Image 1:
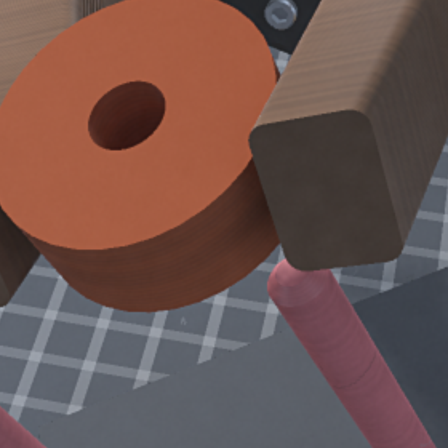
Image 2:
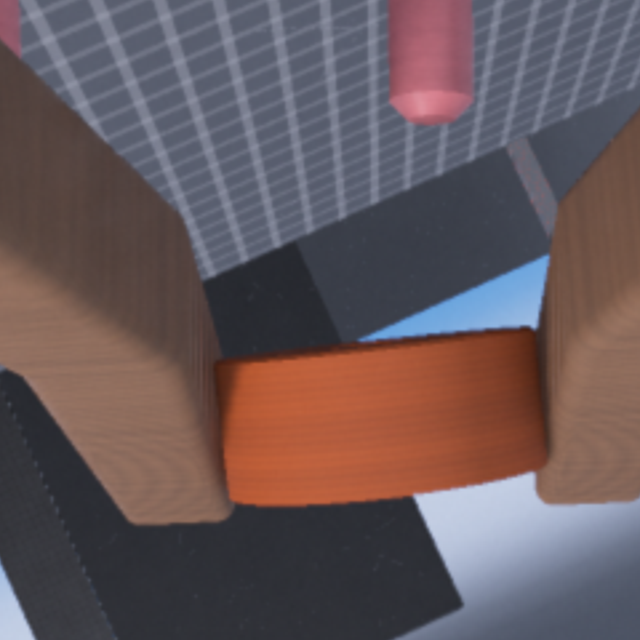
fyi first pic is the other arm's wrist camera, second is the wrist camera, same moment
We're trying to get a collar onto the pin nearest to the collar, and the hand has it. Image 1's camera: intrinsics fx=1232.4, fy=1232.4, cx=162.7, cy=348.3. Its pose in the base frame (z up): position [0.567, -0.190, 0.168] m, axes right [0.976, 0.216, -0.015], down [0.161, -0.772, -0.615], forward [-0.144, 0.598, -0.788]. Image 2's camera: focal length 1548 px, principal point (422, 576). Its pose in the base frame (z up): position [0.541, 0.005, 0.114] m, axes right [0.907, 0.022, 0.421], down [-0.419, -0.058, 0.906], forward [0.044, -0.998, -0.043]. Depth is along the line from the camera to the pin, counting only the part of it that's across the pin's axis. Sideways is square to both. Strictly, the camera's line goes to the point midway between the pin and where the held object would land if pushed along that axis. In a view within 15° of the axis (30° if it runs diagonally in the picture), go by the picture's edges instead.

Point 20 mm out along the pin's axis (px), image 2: (436, 386)
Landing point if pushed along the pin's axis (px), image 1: (245, 290)
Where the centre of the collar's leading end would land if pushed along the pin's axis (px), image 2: (369, 124)
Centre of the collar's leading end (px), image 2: (373, 342)
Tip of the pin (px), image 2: (431, 119)
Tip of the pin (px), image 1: (292, 271)
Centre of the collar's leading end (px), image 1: (173, 187)
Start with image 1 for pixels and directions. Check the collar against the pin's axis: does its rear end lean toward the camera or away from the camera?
Toward
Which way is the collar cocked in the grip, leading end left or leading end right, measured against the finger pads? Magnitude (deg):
3.7 degrees left
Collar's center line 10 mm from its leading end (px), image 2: (387, 470)
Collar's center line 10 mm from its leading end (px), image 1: (129, 119)
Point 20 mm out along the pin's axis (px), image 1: (208, 138)
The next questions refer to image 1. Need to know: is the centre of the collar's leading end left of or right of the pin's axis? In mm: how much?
4.8 mm left
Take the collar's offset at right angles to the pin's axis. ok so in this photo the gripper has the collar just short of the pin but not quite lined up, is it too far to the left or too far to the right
too far to the left
